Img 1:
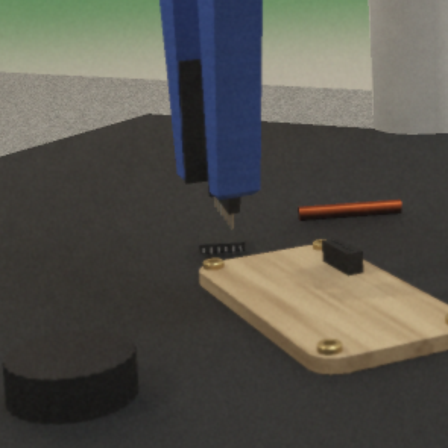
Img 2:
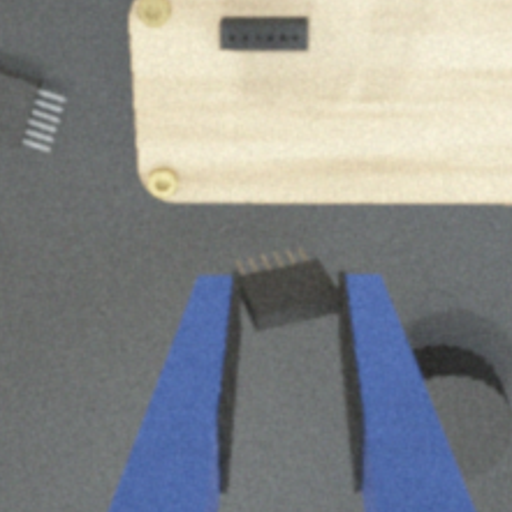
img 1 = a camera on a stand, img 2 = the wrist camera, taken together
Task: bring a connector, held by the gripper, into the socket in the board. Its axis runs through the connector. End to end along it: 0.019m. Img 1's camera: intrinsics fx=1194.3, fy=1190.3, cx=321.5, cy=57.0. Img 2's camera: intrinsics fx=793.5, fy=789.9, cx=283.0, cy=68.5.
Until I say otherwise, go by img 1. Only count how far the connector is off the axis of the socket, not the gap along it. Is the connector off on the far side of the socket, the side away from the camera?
No
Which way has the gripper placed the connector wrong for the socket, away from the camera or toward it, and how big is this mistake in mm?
Toward the camera, 17 mm.
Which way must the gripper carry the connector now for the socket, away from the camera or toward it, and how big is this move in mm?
Away from the camera, 17 mm.
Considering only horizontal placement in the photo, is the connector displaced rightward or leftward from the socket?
It's displaced leftward.
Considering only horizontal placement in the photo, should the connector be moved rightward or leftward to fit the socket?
It should be moved rightward.
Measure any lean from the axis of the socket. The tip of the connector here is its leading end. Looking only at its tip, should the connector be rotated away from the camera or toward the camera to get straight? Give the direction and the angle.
Toward the camera, 19°
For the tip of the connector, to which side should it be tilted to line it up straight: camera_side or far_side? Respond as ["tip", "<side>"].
["tip", "camera_side"]
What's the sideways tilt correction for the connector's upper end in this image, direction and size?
Left, 4°
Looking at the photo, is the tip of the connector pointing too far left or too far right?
It's pointing too far left.
